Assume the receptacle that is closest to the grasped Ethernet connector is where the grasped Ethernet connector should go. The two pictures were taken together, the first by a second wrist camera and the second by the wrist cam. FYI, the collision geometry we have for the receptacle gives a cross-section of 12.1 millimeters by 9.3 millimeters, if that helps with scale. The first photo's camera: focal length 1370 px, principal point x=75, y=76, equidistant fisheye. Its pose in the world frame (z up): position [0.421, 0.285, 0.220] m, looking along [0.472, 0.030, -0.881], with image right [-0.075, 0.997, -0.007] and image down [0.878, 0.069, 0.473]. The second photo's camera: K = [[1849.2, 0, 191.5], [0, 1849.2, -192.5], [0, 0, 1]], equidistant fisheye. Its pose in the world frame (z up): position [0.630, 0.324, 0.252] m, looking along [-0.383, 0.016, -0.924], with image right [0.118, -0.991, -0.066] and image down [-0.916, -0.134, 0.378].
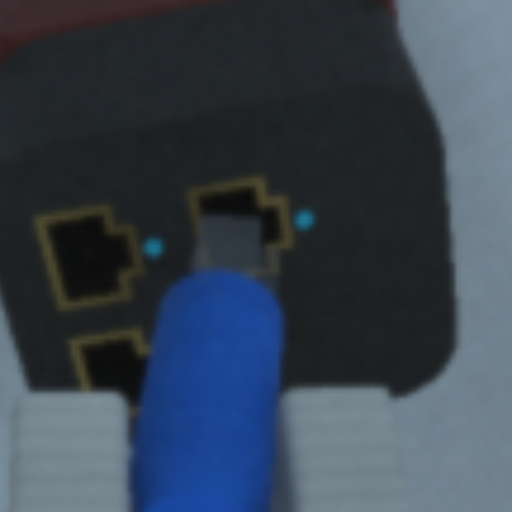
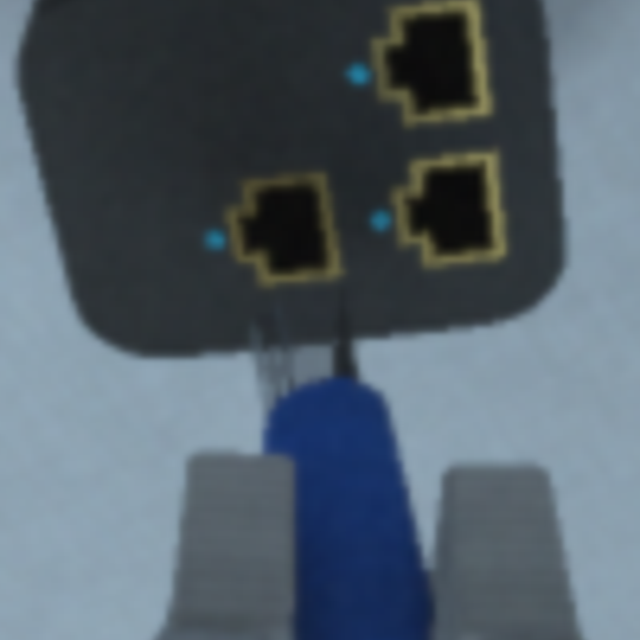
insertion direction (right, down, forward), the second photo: [0.07, -0.38, 0.92]

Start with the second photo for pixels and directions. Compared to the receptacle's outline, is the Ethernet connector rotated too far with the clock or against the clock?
with

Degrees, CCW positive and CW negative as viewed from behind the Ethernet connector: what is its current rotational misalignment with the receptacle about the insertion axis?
-12°
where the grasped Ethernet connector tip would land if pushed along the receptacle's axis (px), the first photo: x=220, y=201
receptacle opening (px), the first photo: x=233, y=231

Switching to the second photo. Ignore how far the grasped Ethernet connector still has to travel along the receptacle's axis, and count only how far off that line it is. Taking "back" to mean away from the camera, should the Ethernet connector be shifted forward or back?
forward

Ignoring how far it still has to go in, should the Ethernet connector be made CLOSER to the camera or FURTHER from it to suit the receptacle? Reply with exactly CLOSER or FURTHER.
CLOSER
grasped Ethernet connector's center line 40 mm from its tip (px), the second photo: x=362, y=626
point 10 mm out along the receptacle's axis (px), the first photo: x=241, y=281
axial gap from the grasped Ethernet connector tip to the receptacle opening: 0.0120 m
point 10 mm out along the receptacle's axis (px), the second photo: x=290, y=283
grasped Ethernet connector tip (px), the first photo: x=228, y=261
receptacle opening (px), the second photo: x=292, y=229
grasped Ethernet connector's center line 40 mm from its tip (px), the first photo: x=198, y=495
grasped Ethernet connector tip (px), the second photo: x=305, y=328

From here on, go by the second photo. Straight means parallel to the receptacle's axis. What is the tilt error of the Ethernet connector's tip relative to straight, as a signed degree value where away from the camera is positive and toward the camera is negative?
-6°

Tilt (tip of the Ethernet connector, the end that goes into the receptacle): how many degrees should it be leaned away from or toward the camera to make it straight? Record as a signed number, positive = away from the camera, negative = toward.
6°
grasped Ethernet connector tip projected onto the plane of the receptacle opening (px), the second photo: x=306, y=261

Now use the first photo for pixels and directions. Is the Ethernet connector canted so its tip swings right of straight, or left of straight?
Right

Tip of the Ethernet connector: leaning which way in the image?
Right

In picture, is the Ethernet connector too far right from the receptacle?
No
